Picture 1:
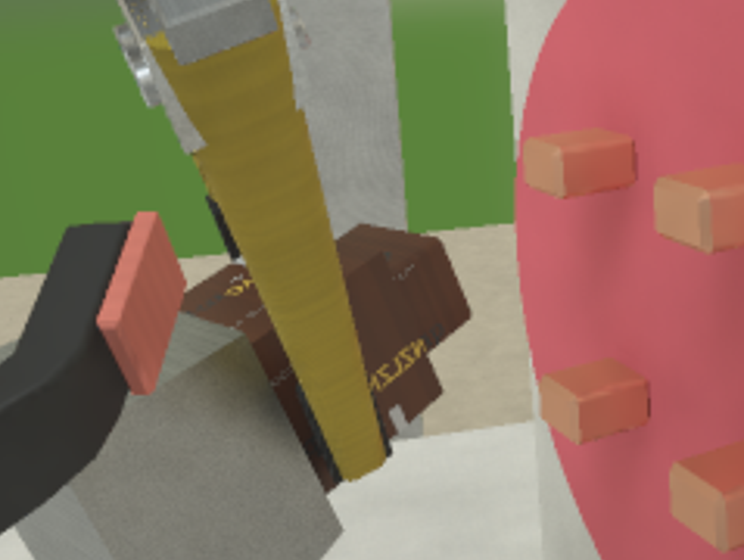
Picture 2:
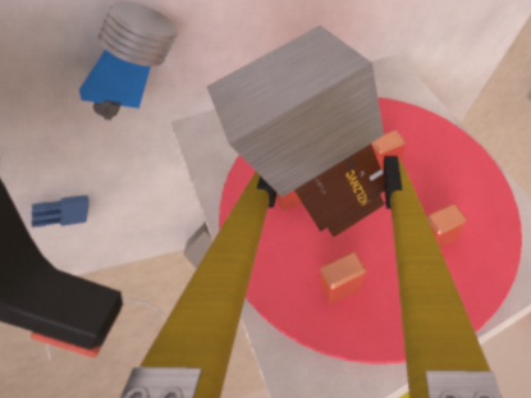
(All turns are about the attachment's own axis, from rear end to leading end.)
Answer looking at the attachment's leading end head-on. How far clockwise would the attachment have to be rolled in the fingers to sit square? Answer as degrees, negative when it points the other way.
-26.2
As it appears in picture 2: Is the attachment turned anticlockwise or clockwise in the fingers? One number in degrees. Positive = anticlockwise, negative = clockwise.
26.2
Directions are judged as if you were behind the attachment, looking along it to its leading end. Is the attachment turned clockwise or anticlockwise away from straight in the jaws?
Anticlockwise
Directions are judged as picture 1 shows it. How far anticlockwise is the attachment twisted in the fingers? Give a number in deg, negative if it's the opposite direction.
26.2
